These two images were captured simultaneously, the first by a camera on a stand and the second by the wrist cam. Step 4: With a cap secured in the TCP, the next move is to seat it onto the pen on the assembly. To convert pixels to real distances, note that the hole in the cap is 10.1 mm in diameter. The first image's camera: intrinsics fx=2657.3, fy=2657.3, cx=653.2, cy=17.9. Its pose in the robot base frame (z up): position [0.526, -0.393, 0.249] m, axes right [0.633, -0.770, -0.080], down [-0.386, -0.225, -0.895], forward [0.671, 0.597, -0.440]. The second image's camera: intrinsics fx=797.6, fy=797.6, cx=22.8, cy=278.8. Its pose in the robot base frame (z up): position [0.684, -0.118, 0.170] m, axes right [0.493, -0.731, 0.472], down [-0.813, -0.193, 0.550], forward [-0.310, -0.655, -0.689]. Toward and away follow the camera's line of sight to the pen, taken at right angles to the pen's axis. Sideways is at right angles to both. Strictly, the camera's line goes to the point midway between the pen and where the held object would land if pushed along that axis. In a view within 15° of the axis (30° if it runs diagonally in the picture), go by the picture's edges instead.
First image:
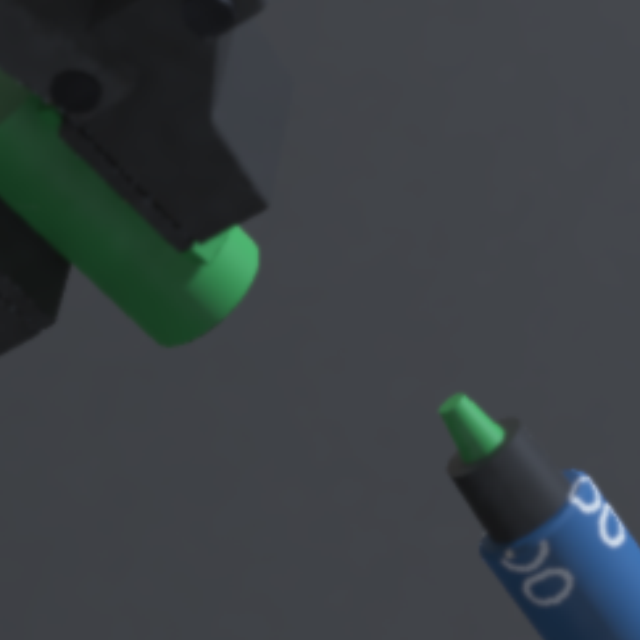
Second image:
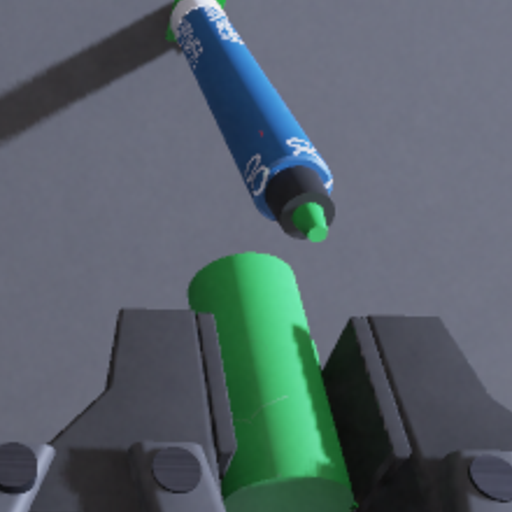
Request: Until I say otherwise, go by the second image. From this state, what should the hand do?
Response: Tilt the cap's tail end 8° right and 12° toward the camera, pivoting on its leading end. Move the cap 13 mm right and 12 mm away from the camera. Then push it straight on.
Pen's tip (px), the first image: (451, 402)
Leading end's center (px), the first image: (206, 294)
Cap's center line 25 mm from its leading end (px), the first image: (36, 129)
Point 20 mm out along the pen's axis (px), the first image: (334, 243)
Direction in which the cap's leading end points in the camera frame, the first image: [0.56, 0.67, 0.48]
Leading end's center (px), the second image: (240, 286)
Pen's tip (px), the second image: (317, 234)
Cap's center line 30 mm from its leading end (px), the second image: (285, 502)
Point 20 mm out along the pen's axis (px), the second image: (361, 311)
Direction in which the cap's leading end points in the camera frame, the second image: [0.02, -0.75, 0.66]
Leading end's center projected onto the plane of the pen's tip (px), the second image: (211, 209)
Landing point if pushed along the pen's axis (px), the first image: (324, 450)

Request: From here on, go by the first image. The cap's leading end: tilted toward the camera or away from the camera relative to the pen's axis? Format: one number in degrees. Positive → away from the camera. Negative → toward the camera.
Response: +13

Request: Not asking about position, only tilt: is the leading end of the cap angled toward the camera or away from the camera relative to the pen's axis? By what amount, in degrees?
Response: Away, 13°
